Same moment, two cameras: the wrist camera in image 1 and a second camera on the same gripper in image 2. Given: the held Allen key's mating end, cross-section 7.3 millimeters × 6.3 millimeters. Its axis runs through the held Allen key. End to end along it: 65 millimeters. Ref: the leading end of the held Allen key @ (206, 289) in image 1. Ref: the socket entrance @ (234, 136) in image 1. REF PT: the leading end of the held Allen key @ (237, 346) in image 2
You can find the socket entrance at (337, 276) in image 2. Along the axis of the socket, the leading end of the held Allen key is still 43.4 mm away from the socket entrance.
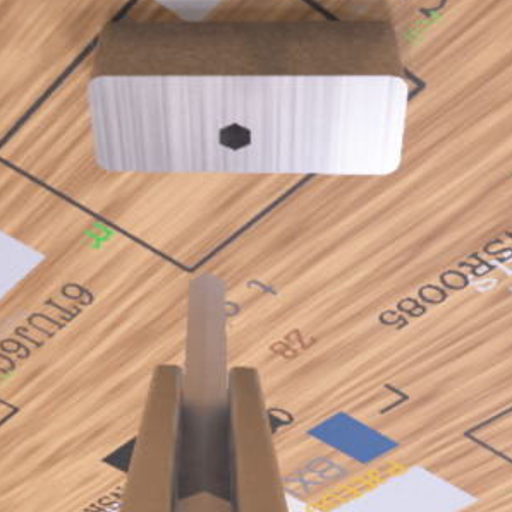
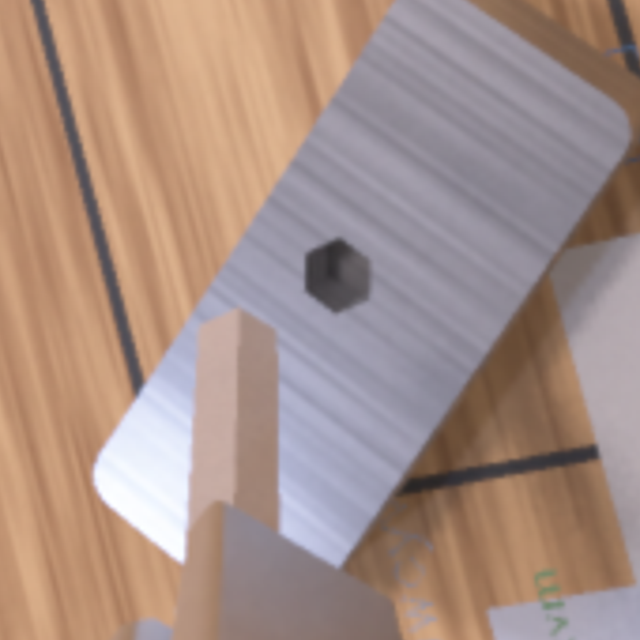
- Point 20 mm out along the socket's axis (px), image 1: (233, 202)
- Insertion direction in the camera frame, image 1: [0.08, -0.59, 0.80]
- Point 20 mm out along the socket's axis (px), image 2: (280, 317)
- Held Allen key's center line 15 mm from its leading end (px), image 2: (234, 440)
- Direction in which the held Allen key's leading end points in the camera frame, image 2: [0.05, -0.25, 0.97]
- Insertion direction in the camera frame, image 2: [0.35, -0.02, 0.94]
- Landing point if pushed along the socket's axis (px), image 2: (370, 249)
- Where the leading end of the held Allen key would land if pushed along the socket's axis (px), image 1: (214, 132)
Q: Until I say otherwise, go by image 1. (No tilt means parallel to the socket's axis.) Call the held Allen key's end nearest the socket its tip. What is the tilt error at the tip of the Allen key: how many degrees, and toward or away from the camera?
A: 22° away from the camera
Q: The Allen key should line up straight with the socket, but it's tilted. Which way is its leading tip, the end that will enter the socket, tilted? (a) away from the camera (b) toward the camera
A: a
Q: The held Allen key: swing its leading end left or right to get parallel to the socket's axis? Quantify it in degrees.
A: 1° right
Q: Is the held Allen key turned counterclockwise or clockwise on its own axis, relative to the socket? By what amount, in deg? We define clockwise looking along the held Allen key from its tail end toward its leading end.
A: 2° clockwise
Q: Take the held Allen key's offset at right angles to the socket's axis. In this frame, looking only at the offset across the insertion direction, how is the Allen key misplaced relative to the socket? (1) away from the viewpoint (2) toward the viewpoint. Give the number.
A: 2
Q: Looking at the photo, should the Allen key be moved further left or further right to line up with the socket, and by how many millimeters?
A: Further right, 4.3 mm
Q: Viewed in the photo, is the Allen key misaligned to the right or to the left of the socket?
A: Left
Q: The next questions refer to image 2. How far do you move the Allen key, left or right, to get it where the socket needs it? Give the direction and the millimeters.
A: 3.4 mm left
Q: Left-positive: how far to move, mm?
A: 3.4 mm
